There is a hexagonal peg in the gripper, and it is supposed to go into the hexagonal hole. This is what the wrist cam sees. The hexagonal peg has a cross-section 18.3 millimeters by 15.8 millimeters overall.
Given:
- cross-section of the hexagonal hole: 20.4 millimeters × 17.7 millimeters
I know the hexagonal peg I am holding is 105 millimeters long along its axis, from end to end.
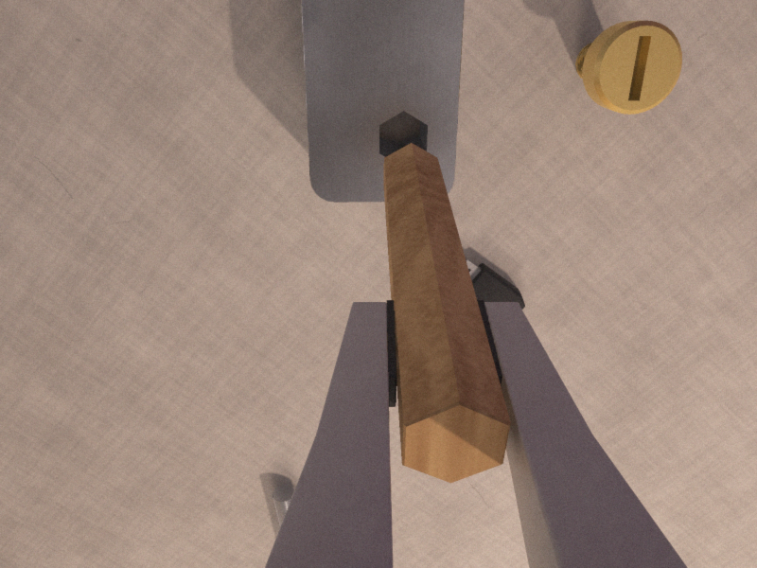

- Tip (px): (410, 172)
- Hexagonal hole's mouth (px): (403, 139)
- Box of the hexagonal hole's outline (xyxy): [379, 112, 427, 165]
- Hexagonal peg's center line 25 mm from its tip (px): (416, 209)
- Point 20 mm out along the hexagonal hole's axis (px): (405, 150)
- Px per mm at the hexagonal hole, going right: 2.7
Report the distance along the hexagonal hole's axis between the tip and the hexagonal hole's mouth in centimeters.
Hard to tell from nearly end-on: probably 3.40 to 5.80 cm. A look from the side would help.
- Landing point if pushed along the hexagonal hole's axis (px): (403, 144)
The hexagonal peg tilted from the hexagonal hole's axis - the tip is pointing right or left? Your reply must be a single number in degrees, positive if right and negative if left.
-1
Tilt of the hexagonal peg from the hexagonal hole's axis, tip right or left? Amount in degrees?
1° left
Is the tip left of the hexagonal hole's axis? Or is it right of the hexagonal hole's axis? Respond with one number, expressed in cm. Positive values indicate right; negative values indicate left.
0.01
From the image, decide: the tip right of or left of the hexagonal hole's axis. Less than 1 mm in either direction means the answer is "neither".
neither
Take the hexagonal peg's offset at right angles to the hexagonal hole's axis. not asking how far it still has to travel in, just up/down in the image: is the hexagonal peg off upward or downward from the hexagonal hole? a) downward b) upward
a
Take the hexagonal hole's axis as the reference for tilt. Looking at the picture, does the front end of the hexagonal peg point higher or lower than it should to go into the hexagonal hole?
higher
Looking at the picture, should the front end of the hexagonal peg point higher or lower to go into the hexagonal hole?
lower
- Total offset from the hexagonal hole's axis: 0.17 cm
